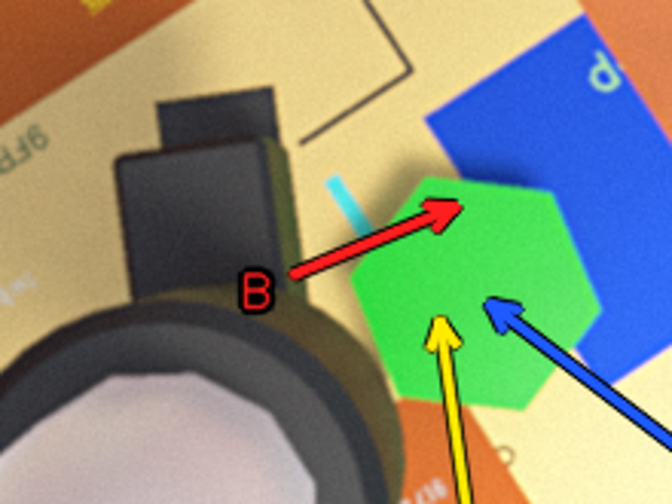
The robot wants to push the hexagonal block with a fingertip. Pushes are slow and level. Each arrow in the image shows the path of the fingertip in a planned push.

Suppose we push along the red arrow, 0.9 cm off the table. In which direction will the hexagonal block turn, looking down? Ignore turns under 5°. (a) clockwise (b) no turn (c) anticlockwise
a
